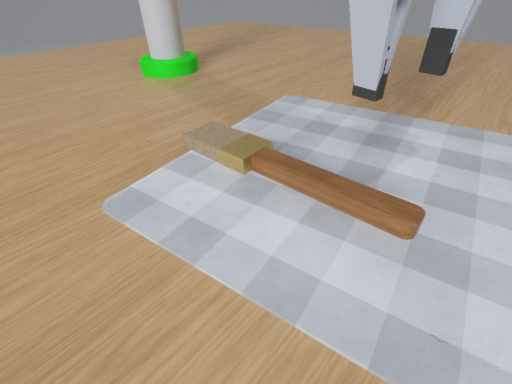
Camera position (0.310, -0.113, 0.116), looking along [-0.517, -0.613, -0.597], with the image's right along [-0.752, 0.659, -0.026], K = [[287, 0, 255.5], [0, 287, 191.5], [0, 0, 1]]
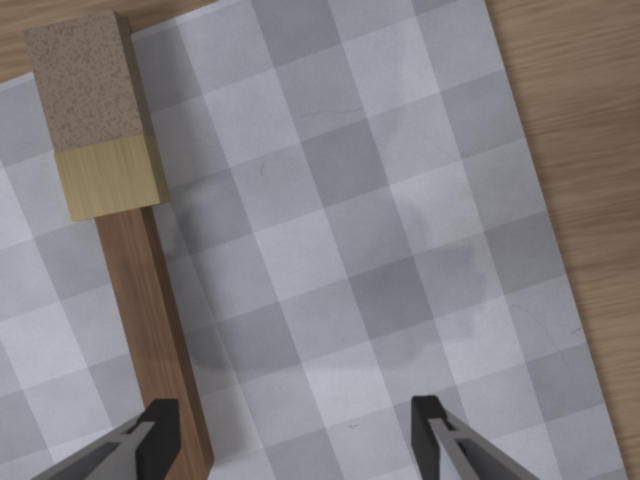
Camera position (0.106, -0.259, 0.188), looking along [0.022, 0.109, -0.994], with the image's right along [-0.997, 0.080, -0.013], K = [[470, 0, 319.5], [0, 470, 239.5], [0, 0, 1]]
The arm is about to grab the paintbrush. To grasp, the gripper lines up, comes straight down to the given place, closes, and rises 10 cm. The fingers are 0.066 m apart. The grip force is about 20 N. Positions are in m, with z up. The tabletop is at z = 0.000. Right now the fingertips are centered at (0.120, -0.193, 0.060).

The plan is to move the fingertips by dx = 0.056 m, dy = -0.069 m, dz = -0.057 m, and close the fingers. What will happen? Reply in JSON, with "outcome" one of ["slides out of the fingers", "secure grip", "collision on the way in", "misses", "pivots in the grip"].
{"outcome": "secure grip"}

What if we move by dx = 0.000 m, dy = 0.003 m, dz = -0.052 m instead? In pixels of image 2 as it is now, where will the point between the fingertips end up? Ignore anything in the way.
(305, 364)

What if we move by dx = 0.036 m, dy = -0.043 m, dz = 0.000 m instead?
(151, 283)

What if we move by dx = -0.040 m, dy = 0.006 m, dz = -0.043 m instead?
(410, 373)
